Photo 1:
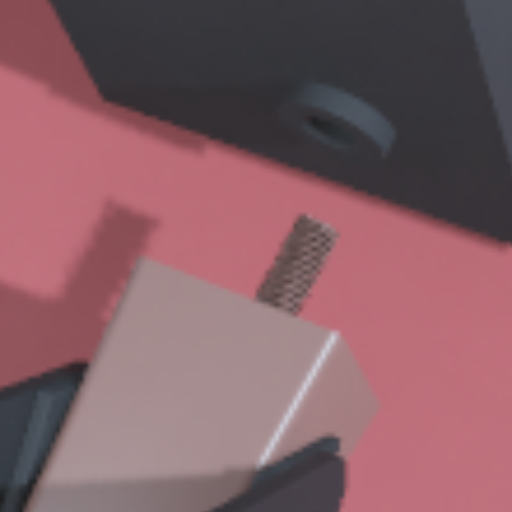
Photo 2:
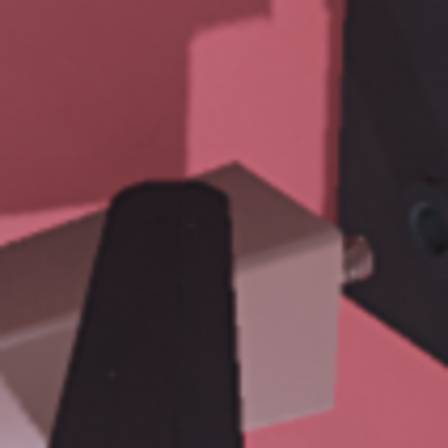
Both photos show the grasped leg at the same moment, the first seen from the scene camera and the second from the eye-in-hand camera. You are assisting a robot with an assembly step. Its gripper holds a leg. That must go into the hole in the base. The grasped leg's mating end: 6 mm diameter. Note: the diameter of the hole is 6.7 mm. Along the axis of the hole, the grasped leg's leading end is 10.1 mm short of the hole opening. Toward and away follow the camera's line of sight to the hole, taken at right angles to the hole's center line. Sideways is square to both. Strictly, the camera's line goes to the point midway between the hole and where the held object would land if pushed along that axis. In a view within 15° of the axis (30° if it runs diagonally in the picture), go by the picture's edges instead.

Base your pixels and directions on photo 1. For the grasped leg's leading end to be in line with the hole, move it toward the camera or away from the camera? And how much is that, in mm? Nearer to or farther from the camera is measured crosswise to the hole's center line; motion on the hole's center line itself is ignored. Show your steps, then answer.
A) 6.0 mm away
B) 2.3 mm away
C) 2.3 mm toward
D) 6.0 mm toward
Photo 1: leading end at [318, 226], hole at [330, 134]
Photo 2: leading end at [360, 256], hole at [429, 230]
Let g be the gap along the axis, d the offset away from photo 1's camera, and s the offset to the right in photo 1
s ≈ 3.9 mm
In photo 1 it looks 10.3 mm out along the axis: 0.95 g + 0.32 d = 10.3
In photo 2 it looks 0.3 mm across the axis (down is positive): -0.83 d + 0.56 s = 0.3
Solving: g = 10.1 mm, d = 2.3 mm
Answer: C
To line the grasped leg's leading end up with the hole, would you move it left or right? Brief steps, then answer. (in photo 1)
Leading end at [318, 226], hole at [330, 134]
Gap along the axis ≈ 10.1 mm
Pushed straight in, it lands at [356, 153]
Its miss has a component of 31.8 px right
Scale that way ≈ 8.18 px/mm
Offset = 31.8 / 8.18 = 3.9 mm
Answer: left
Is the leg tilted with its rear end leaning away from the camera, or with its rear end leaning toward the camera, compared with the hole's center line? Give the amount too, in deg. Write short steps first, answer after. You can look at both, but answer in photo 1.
If it were straight, the leg would be seen about 73° from end-on
It's seen about 75° from end-on
Its rear end leans 75 - 73 = 2° away from the camera, so its leading end points toward the camera
Answer: away, 2°
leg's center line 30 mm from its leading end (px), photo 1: [196, 455]
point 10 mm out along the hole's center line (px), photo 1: [292, 206]
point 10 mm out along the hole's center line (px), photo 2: [377, 248]
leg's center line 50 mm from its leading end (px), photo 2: [41, 353]
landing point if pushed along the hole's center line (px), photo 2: [411, 237]
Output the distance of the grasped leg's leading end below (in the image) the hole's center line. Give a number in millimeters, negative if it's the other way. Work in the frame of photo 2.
0.3
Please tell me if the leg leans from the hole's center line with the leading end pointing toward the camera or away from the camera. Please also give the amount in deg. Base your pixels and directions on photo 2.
toward, 1°
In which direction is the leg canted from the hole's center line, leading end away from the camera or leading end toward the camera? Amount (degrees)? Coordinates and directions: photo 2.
toward, 1°
